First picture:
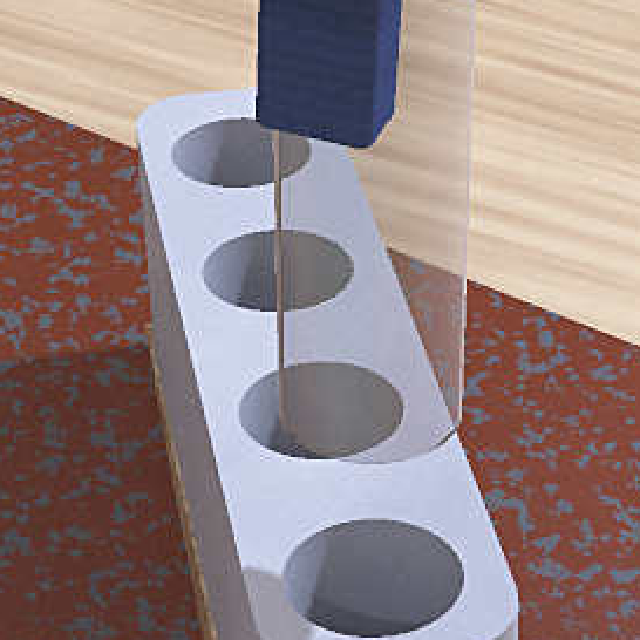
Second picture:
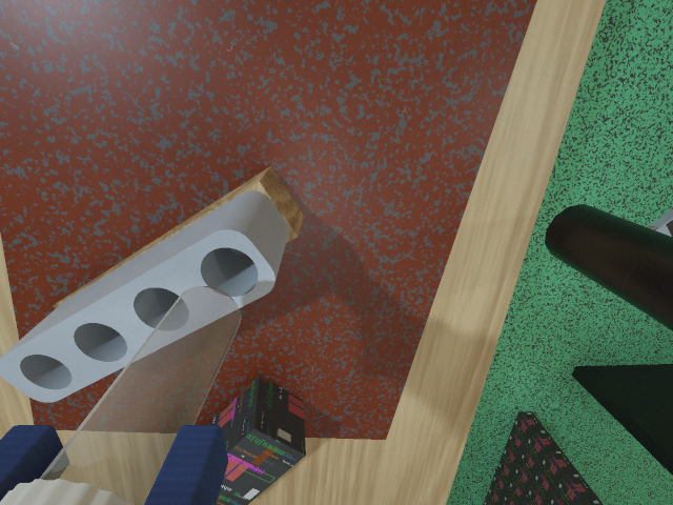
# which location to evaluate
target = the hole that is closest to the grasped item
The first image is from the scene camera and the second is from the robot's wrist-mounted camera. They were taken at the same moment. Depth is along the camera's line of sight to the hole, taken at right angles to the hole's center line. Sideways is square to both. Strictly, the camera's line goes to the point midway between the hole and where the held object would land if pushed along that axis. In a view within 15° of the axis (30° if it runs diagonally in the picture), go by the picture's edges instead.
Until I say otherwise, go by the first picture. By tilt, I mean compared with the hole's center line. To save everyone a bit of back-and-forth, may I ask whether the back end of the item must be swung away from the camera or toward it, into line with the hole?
Toward
